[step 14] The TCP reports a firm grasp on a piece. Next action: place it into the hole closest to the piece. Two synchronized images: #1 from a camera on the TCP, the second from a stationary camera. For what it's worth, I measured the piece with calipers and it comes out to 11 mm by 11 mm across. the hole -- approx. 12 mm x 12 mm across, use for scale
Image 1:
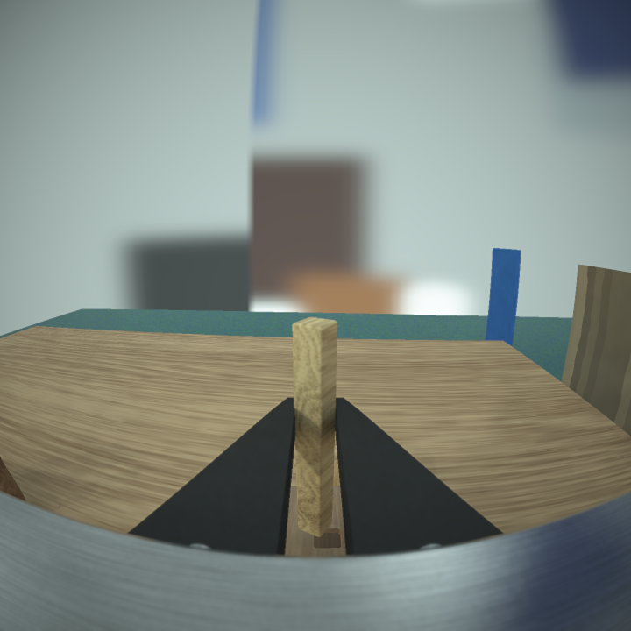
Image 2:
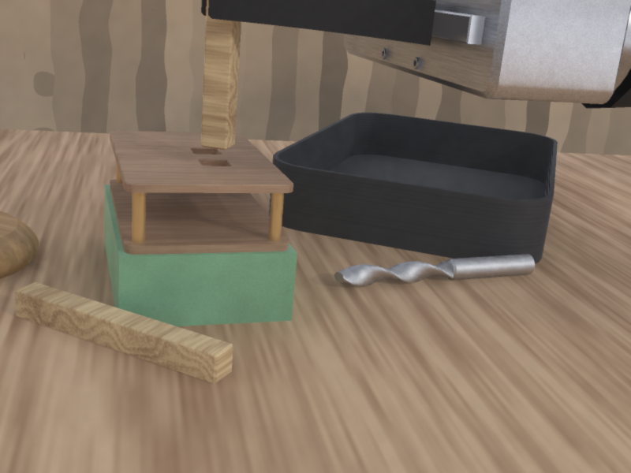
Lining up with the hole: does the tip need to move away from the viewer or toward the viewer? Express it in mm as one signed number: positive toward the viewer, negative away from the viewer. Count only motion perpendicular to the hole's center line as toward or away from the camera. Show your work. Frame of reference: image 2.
Image 2: tip at [217, 146], hole at [214, 162]
Image 1: tip at [315, 526], hole at [327, 537]
Let g be the gap along the axis, d the offset away from image 2's camera, and s the offset to the right in image 2
s ≈ 1.0 mm
In image 2 it looks 6.6 mm out along the axis: 0.97 g + 0.23 d = 6.6
In image 1 it looks -5.3 mm across the axis (right is positive): 0.99 d - 0.14 s = -5.3
Solving: g = 8.0 mm, d = -5.2 mm
Answer: -5.2

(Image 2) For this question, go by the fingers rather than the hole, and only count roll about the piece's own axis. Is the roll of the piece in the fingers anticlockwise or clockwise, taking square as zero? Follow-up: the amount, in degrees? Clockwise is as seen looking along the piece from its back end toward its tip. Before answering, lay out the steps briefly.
Across its tip, its midline runs from [206, 144] to [229, 147]
Square in the fingers, that would run from [206, 146] to [229, 146]
So it's rolled about 31° clockwise
Answer: Clockwise, 31°

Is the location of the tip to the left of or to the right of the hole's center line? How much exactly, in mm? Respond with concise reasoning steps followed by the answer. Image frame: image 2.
Tip at [217, 146], hole at [214, 162]
Gap along the axis ≈ 8.0 mm
Pushed straight in, it lands at [217, 165]
Its miss has a component of 2.5 px to the right
Scale that way ≈ 2.45 px/mm
Offset = 2.5 / 2.45 = 1.0 mm
Answer: Right, 1.0 mm

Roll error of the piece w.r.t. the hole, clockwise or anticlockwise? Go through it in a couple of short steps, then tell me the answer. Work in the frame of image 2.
Across its tip, its midline runs from [206, 144] to [229, 147]
Matched to the hole, that would run from [206, 146] to [229, 146]
So it's rolled about 31° clockwise
Answer: Clockwise
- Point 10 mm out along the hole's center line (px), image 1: [327, 523]
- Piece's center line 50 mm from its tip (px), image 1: [315, 432]
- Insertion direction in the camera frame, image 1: [0.00, 0.98, 0.21]
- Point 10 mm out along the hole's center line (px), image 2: [215, 138]
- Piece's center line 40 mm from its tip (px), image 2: [222, 45]
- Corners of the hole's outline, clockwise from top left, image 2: [197, 158], [226, 159], [231, 166], [202, 165]
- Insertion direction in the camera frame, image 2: [-0.09, 0.95, 0.31]
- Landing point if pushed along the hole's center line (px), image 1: [315, 537]
